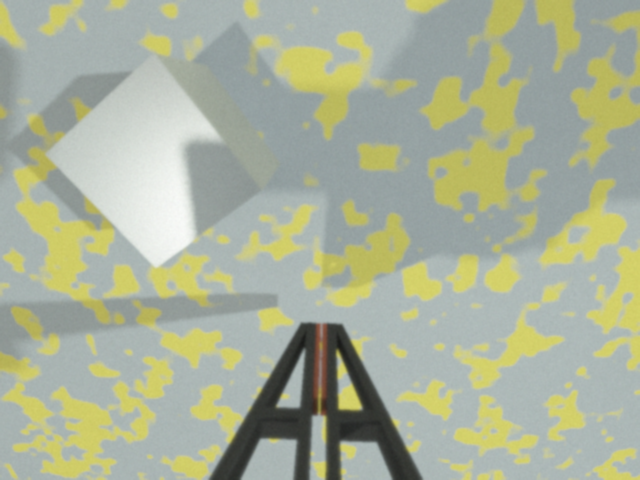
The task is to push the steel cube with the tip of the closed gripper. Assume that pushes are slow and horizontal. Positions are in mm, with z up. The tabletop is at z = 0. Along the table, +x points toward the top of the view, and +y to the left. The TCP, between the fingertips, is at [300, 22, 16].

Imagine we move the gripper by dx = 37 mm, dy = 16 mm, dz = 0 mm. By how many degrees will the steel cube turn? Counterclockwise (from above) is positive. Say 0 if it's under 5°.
17

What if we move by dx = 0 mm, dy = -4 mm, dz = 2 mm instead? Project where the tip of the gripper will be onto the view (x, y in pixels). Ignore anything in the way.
[337, 335]

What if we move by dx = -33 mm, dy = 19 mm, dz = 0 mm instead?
[249, 433]

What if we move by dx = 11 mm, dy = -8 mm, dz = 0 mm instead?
[356, 290]

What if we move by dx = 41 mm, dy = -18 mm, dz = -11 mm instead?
[408, 142]

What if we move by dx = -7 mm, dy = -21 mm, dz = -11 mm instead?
[401, 326]
